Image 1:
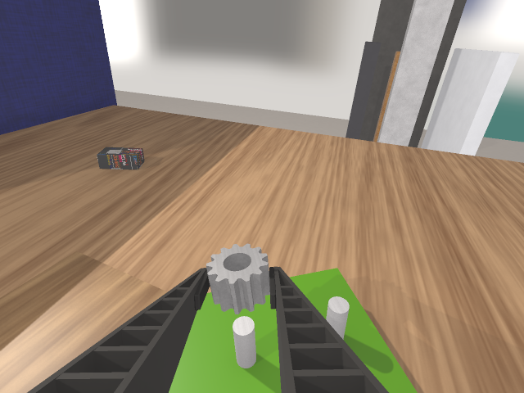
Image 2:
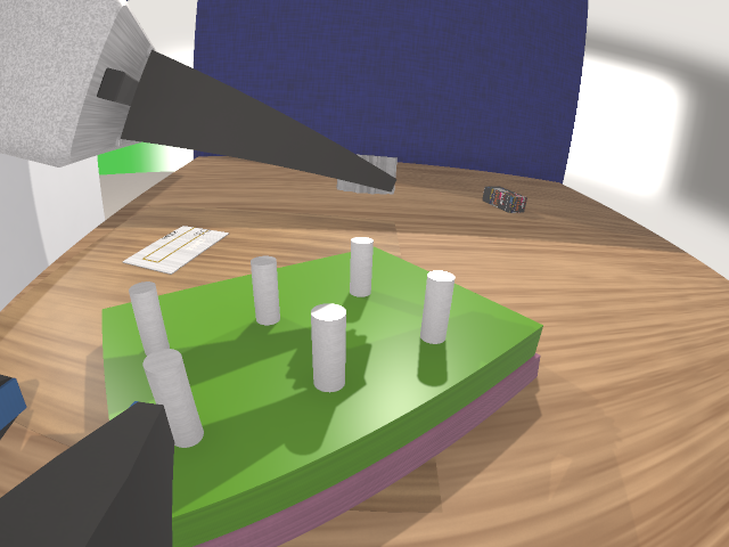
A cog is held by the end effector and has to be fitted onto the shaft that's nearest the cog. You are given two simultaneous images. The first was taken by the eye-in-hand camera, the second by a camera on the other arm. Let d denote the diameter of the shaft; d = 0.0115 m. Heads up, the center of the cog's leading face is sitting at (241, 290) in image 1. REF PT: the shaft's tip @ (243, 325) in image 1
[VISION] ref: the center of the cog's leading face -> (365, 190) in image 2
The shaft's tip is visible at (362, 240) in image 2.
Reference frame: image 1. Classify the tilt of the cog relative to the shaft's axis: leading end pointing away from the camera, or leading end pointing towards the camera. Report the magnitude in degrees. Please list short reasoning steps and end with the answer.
Leading end at (241, 290)
10 mm back along its center line: (239, 274)
If it were straight, that would be at (240, 275)
The difference has a component of 1.3 px away from the camera
At about 1.56 px/mm, that's 1.3 / 1.56 = 0.8 mm
Its tail end leans asin(0.8 / 10) = 5° that way, so its leading end points towards the camera
Answer: Towards, 5°
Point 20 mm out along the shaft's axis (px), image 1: (241, 299)
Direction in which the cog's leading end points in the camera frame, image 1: [0.09, 0.90, 0.43]
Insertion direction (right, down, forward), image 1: [0.03, 0.86, 0.50]
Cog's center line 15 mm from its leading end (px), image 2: (367, 160)
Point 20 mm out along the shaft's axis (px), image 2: (363, 202)
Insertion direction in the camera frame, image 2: [-0.03, 0.92, 0.38]
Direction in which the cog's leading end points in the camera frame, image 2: [-0.07, 0.95, 0.30]
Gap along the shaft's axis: 25.8 mm
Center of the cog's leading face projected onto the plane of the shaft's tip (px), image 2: (363, 240)
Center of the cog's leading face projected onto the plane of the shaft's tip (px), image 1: (244, 324)
